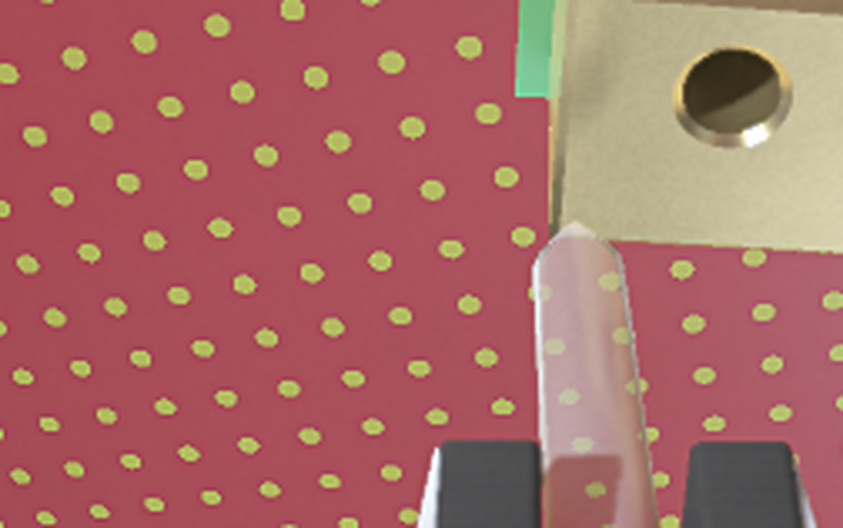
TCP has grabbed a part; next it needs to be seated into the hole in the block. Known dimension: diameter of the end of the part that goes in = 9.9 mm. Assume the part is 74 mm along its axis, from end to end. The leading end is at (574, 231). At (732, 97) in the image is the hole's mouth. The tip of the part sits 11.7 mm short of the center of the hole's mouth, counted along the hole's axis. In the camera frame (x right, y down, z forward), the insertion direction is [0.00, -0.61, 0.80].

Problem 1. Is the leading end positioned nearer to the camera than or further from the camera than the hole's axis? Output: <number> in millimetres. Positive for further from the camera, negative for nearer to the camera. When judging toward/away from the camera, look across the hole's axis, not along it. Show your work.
Leading end at (574, 231), hole at (732, 97)
Gap along the axis ≈ 11.7 mm
Pushed straight in, it lands at (574, 173)
Its miss has a component of 62.3 px further from the camera
Scale that way ≈ 7.09 px/mm
Offset = 62.3 / 7.09 = 8.8 mm
Answer: 8.8

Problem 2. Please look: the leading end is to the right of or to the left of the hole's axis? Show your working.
Leading end at (574, 231), hole at (732, 97)
Gap along the axis ≈ 11.7 mm
Pushed straight in, it lands at (574, 173)
Its miss has a component of 165.1 px to the left
Scale that way ≈ 8.49 px/mm
Offset = 165.1 / 8.49 = 19.4 mm
Answer: left

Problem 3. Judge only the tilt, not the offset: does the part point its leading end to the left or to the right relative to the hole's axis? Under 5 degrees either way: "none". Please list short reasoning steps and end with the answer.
Leading end at (574, 231)
30 mm back along its center line: (589, 385)
If it were straight, that would be at (576, 413)
The difference has a component of 15.9 px to the right
At about 10.2 px/mm, that's 15.9 / 10.2 = 1.6 mm
Its rear end leans asin(1.6 / 30) = 3° that way, so its leading end points to the left
Answer: none

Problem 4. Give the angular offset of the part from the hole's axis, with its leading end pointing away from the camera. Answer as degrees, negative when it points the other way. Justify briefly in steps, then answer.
If it were straight, the part would be seen about 37° from end-on
It's seen about 30° from end-on
Its rear end leans 37 - 30 = 7° nearer to the camera, so its leading end points further from the camera
Answer: 7
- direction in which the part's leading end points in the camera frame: [-0.04, -0.51, 0.86]
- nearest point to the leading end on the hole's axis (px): (742, 153)
